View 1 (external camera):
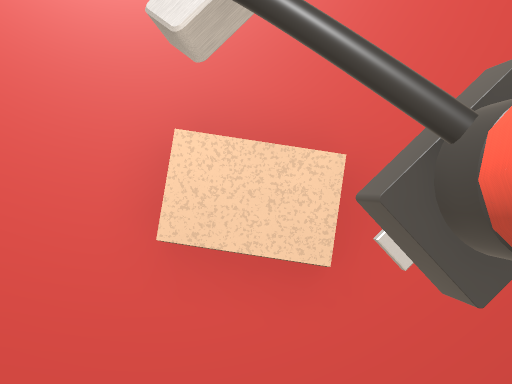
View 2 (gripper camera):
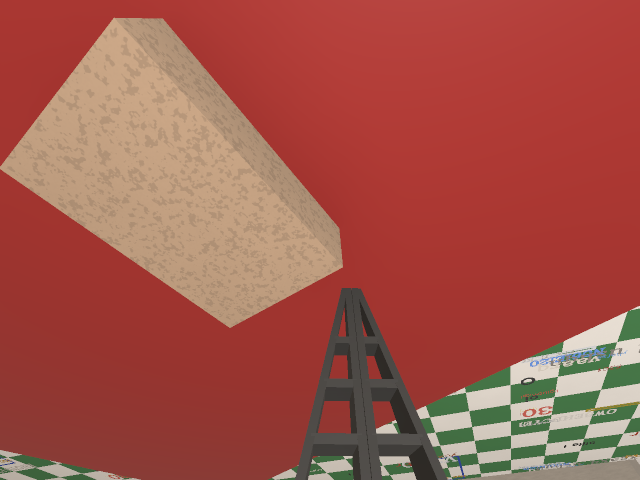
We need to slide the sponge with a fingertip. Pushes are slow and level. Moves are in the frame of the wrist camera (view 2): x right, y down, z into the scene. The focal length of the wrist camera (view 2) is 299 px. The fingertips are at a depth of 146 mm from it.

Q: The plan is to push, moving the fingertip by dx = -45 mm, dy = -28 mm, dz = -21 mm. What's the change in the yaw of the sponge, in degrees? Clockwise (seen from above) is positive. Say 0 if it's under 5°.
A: 0
